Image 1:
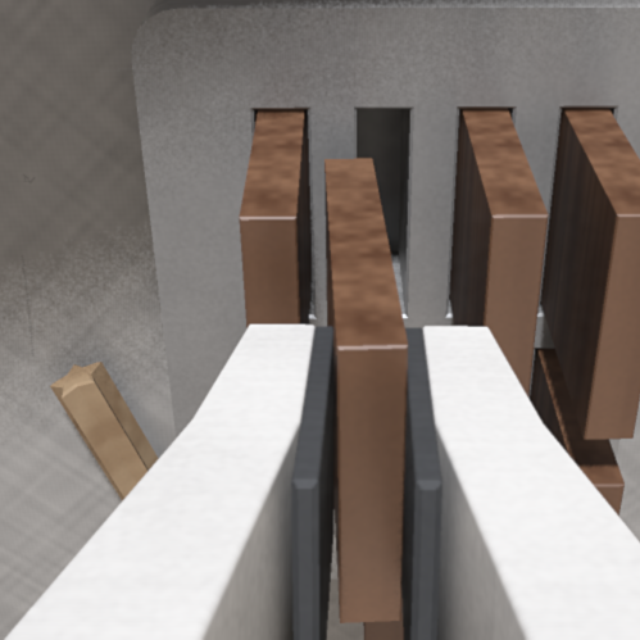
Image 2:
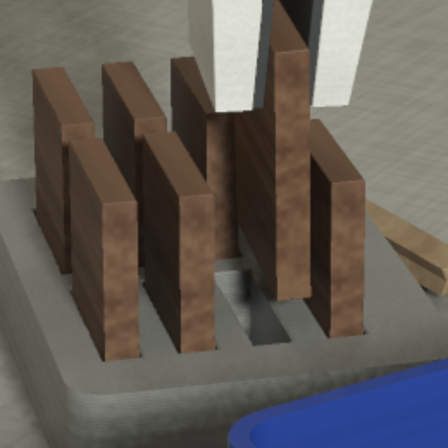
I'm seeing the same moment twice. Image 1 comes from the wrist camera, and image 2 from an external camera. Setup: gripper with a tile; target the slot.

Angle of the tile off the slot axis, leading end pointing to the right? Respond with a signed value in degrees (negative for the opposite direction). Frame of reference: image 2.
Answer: 0.7

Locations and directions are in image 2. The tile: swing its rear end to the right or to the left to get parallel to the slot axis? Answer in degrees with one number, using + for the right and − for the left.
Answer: 0.7

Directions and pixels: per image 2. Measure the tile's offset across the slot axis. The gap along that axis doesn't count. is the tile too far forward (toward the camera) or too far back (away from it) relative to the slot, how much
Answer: too far back, 4.4 mm

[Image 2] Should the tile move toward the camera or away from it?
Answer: toward

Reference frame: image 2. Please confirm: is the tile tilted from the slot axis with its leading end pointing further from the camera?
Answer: Yes

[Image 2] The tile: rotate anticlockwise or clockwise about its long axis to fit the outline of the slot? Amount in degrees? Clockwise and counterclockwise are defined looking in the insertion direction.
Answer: Anticlockwise, 0.2°
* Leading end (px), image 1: (348, 268)
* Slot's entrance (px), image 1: (382, 218)
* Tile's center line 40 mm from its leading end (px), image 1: (367, 451)
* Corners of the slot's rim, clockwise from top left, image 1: (356, 109), (410, 109), (405, 315), (356, 316)
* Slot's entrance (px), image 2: (252, 306)
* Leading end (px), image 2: (272, 258)
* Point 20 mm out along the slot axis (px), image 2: (252, 199)
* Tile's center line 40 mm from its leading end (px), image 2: (270, 50)
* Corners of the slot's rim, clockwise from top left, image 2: (212, 273), (250, 269), (293, 341), (253, 345)
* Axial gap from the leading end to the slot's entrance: 7.1 mm
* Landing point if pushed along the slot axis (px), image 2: (272, 295)
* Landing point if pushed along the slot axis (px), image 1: (348, 241)

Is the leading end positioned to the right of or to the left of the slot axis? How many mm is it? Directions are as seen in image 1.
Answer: Left, 4.7 mm

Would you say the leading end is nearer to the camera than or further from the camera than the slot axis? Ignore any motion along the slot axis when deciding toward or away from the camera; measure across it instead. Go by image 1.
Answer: Further

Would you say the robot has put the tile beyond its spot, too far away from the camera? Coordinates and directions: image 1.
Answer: Yes
